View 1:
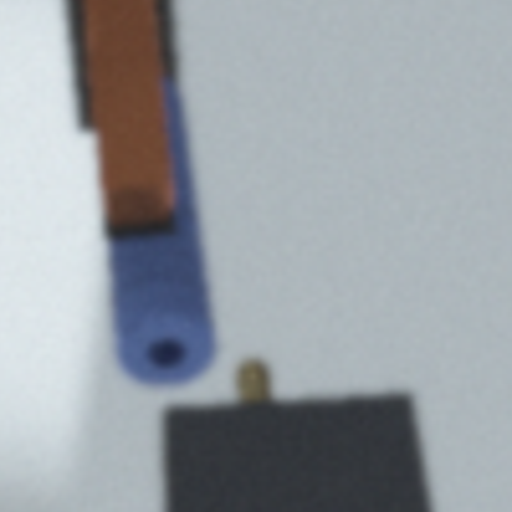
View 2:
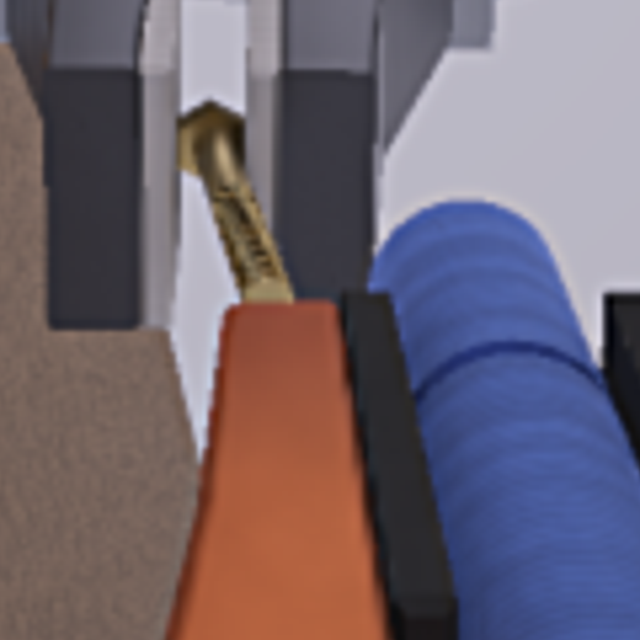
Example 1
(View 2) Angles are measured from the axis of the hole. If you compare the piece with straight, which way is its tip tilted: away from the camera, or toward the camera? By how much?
Away from the camera, 4 degrees
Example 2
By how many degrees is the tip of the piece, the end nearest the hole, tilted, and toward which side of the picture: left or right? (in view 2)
7° to the right
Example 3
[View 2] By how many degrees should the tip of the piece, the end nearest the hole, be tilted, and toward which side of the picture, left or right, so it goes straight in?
7° to the left
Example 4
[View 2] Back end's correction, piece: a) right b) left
a
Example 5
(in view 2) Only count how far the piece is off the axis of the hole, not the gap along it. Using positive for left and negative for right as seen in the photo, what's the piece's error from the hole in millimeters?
+10.4 mm
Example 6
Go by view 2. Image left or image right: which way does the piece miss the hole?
Image left
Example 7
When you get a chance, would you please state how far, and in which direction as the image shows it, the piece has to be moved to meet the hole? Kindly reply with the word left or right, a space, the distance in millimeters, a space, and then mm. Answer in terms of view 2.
right 10.4 mm
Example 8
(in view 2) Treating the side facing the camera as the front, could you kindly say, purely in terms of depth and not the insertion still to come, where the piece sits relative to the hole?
Behind it
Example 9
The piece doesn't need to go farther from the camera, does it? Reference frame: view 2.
No, it doesn't.
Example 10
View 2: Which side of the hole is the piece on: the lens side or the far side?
the far side
